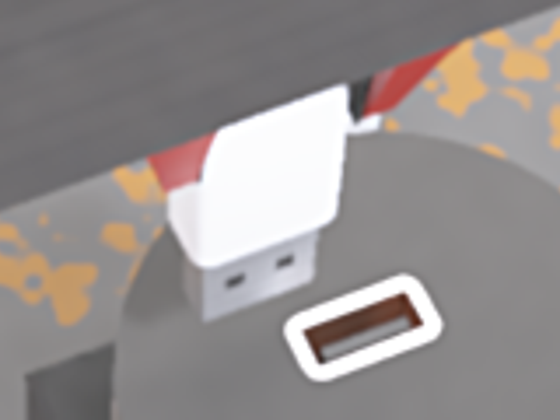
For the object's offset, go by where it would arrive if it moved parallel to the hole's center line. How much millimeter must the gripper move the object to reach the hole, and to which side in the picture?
12.0 mm to the right
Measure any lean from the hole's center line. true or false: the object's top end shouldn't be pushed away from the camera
true
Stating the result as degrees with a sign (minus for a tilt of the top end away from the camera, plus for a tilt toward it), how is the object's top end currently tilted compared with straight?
-3°
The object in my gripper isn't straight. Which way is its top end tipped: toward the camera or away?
Away from the camera.
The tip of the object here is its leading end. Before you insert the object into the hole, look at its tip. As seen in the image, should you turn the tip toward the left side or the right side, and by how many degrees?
The left side, 2 degrees
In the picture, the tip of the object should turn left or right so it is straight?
left
